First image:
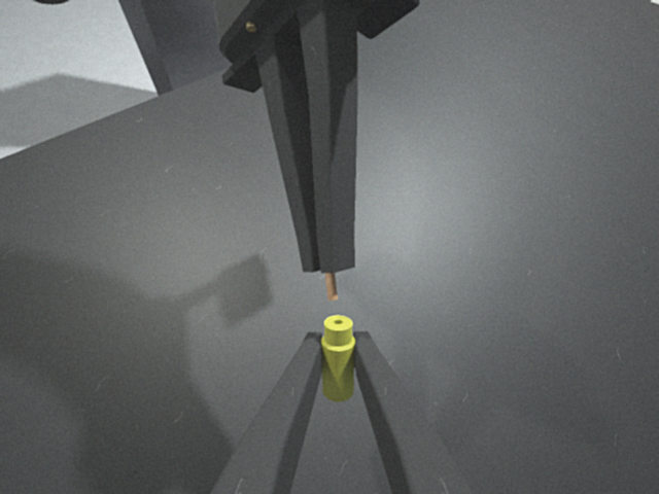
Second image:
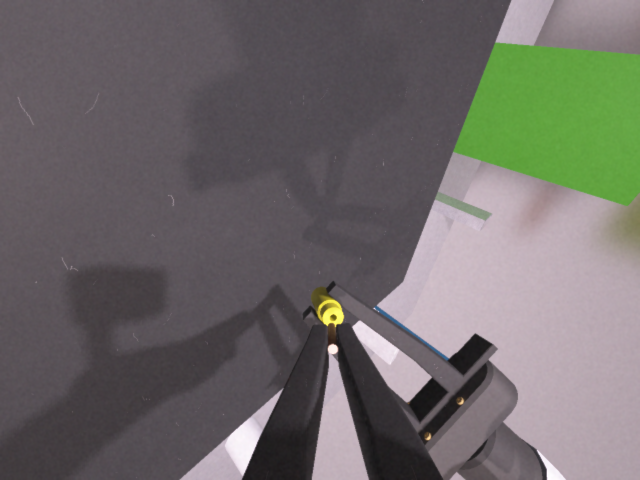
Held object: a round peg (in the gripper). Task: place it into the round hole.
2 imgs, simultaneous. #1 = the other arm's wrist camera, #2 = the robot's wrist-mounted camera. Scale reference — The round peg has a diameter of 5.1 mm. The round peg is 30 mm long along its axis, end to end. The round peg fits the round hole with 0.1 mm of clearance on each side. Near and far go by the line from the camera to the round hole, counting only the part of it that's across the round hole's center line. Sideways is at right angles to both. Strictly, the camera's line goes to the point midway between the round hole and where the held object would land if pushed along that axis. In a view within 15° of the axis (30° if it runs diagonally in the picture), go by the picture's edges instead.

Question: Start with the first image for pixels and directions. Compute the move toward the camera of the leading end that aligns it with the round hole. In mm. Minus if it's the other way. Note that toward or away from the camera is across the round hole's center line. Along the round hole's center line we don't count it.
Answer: +3
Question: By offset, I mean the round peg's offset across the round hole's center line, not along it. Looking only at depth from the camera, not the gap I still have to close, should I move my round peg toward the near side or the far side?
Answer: Toward the near side.
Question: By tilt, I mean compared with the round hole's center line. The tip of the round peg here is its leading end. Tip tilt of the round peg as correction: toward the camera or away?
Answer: As correction, the tip should be tilted 11° away from the camera.
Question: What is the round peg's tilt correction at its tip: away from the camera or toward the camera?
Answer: The tip needs 11° away from the camera.
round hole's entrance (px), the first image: [338, 322]
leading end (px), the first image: [332, 299]
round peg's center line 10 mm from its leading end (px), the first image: [330, 279]
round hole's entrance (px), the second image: [333, 317]
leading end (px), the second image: [331, 326]
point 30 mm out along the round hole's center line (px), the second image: [345, 339]
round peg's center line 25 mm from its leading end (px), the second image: [332, 345]
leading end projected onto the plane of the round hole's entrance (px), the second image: [327, 318]
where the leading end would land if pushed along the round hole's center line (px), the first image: [332, 319]
